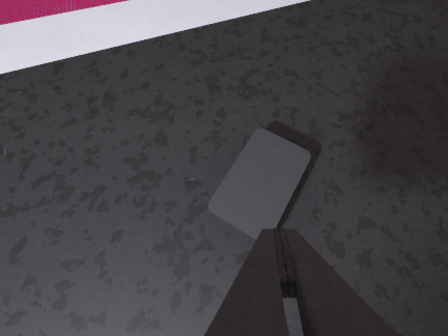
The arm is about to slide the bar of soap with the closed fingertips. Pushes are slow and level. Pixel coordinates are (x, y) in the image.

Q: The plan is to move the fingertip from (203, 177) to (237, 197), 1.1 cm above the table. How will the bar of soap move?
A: It slides, and turns counterclockwise by about 25° (seen from above).

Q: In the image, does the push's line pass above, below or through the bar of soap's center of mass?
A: Below it

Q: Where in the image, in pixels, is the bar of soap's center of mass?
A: (261, 184)

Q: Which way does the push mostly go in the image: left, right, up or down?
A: right
